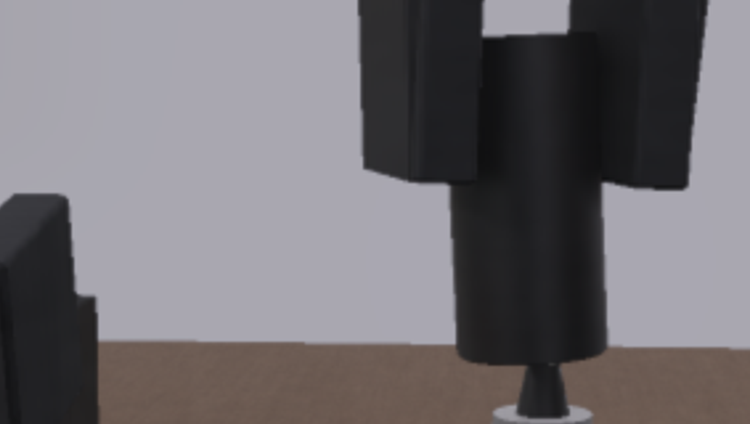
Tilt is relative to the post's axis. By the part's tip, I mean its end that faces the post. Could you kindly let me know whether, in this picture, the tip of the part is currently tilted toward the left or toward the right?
The tip is tilted toward the right.
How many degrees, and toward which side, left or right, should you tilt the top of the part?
3 degrees, right
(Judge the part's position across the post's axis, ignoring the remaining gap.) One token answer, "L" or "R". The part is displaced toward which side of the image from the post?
L
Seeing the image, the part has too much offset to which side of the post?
The left
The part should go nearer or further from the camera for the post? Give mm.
Further, 7 mm.
